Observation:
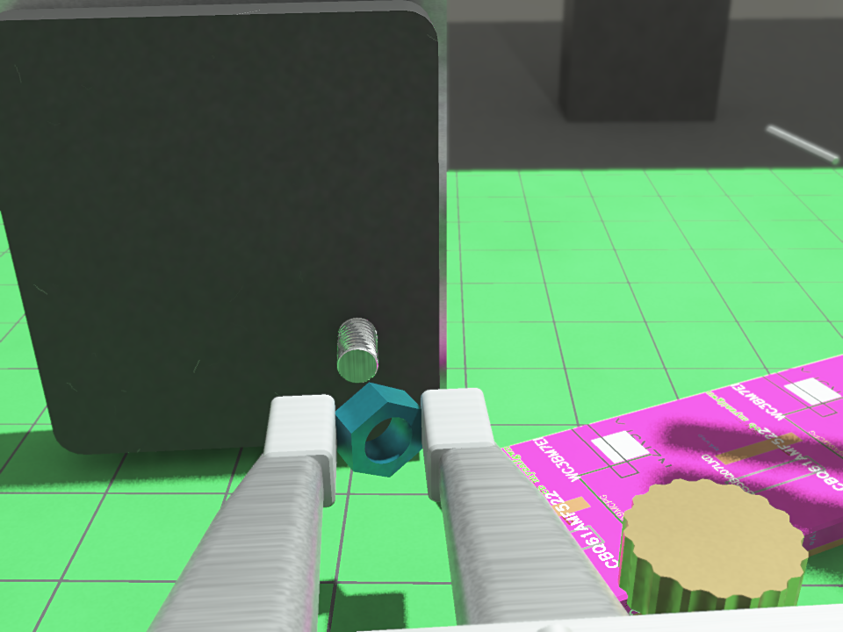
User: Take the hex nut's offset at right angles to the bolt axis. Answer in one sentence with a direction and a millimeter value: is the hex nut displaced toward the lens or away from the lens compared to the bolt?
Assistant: It is displaced 3.1 mm toward the lens.
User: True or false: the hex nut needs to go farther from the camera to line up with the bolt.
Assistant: True
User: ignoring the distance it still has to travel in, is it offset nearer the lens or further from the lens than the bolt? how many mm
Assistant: nearer the lens, 3.1 mm
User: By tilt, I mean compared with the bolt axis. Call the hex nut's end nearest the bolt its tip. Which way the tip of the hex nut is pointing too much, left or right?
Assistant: It points too much to the left.
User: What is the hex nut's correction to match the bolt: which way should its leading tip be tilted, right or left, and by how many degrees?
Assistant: Right, 25.6 degrees
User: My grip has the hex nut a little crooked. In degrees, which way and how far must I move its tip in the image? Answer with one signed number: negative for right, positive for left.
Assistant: -25.6°
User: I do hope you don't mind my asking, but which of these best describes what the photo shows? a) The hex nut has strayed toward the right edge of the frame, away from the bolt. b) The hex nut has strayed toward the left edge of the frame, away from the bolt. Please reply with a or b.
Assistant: a
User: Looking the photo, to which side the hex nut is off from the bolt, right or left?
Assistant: Right
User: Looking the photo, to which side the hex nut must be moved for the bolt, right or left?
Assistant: Left
